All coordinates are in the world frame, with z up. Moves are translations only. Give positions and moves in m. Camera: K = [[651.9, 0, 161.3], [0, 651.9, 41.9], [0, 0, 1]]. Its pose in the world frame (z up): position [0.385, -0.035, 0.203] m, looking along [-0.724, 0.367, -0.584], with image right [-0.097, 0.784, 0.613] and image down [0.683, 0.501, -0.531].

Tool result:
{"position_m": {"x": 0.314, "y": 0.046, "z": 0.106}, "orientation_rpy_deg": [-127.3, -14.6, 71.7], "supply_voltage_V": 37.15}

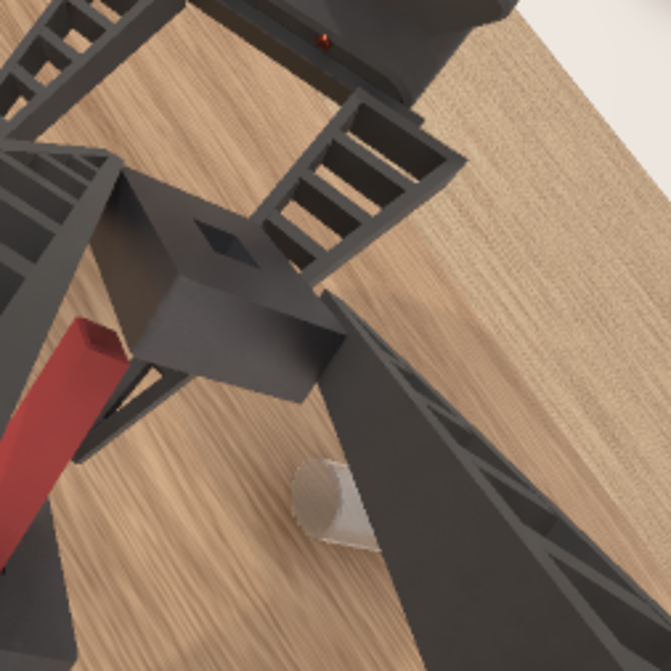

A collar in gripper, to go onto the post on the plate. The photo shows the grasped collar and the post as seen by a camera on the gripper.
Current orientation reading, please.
[-127.3, -14.6, 71.7]
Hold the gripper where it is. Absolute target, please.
{"x": 0.314, "y": 0.046, "z": 0.106}
